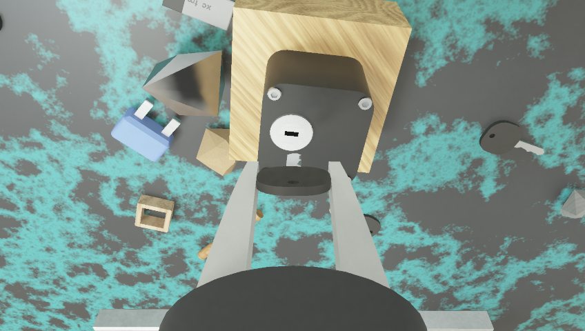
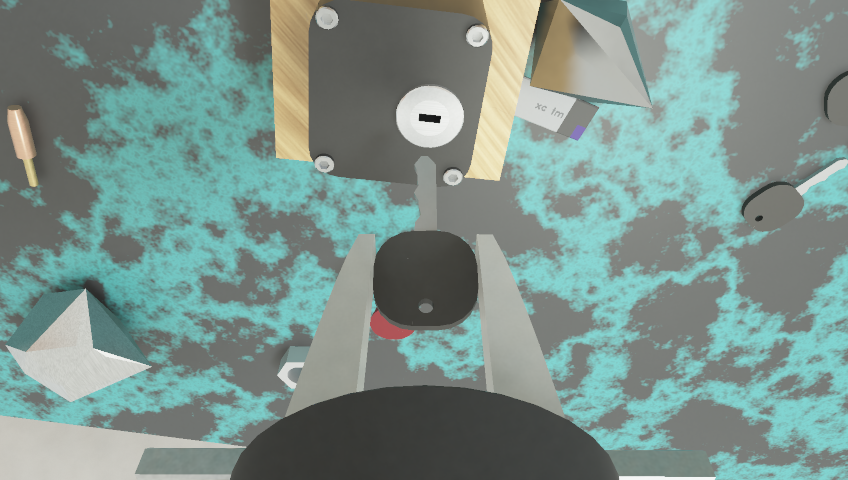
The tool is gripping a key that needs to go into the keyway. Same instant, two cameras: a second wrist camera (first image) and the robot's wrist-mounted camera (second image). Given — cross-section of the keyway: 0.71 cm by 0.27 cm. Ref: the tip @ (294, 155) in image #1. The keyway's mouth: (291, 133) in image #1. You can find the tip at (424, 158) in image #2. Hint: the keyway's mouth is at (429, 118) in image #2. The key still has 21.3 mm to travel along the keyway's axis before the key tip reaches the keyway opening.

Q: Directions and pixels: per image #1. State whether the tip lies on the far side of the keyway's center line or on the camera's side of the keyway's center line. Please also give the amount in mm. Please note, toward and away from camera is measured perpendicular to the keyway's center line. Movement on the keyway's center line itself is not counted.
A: camera's side, 2 mm
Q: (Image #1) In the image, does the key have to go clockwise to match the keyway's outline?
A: Yes.
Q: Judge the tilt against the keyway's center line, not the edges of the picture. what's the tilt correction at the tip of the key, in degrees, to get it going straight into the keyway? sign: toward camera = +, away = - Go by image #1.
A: +23.6°
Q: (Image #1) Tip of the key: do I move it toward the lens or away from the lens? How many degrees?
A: Toward the lens, 23.6°
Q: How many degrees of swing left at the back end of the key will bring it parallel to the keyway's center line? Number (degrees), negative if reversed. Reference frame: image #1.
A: -0.7
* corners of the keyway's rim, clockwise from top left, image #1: (284, 130), (298, 132), (298, 136), (284, 135)
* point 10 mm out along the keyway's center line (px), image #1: (291, 145)
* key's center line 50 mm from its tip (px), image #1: (293, 188)
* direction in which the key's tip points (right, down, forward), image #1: [0.02, -0.25, 0.97]
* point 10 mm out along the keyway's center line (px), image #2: (429, 133)
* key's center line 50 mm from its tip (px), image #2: (425, 317)
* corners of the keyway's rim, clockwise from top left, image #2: (419, 113), (441, 115), (440, 123), (418, 121)
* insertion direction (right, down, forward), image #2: [0.00, -0.62, 0.79]
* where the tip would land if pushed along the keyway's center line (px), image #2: (424, 124)
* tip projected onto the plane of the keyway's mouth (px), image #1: (294, 130)
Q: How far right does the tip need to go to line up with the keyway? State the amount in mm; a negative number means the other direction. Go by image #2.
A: 2
